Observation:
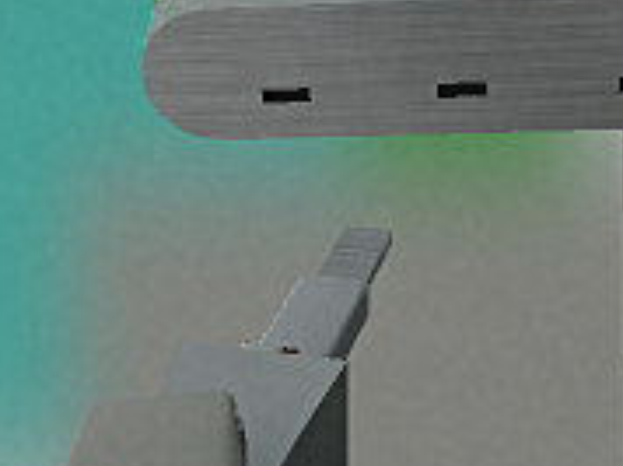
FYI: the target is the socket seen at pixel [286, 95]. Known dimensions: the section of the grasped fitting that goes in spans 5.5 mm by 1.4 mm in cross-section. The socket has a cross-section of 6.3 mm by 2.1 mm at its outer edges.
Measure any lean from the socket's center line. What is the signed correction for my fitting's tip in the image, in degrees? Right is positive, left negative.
-12.6°
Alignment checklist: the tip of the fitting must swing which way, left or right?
left
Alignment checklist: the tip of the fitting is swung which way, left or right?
right
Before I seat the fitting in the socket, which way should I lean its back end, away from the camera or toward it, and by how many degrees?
Away from the camera, by 13.8 degrees.
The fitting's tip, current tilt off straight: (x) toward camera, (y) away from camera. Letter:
y
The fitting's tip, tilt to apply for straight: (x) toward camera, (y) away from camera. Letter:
x
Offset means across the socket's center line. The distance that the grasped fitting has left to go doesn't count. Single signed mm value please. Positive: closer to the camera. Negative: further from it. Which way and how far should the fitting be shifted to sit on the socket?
-1.5
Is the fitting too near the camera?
Yes
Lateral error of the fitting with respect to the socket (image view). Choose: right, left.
Right
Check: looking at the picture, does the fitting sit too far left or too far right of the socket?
Too far right
